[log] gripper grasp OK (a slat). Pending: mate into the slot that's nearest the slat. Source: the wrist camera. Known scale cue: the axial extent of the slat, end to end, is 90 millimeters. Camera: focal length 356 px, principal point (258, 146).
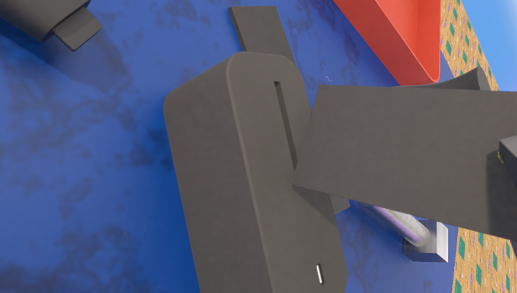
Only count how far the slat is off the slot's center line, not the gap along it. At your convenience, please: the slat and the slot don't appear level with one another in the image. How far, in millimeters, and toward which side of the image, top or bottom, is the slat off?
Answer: Toward the bottom, 3.6 mm

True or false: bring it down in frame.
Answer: False

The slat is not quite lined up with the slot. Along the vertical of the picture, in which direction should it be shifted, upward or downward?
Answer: Upward

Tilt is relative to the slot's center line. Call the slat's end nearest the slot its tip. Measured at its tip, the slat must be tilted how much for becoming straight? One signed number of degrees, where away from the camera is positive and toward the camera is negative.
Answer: +2°

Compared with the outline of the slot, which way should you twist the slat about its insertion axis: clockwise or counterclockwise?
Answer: Twist it counterclockwise.

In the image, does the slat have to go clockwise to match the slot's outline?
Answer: No.

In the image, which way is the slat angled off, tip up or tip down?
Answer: Tip up

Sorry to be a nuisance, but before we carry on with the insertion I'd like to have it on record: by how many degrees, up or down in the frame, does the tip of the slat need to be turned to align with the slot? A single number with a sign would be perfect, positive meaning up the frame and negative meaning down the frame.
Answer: -20°

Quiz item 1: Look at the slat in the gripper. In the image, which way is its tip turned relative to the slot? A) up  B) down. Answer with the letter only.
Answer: A
